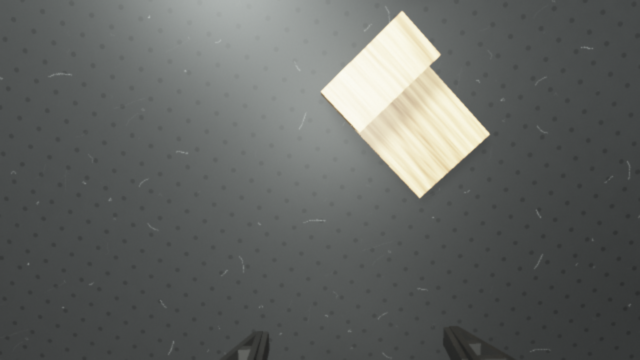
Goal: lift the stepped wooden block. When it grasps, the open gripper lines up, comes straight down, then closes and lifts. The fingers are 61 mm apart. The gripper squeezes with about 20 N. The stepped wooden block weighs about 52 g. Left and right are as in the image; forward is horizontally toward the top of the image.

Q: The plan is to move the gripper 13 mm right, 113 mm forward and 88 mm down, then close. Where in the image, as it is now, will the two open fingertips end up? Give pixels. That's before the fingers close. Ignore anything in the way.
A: (311, 43) and (429, 40)

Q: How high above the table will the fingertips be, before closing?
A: 14 mm

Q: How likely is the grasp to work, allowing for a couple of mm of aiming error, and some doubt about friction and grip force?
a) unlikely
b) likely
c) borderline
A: a

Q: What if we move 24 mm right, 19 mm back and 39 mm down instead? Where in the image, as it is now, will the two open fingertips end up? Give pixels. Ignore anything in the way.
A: (333, 329) and (467, 326)

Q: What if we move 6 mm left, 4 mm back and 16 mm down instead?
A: (259, 325) and (414, 321)

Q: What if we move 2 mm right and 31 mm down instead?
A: (282, 298) and (424, 295)

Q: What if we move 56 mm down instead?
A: (283, 274) and (408, 271)
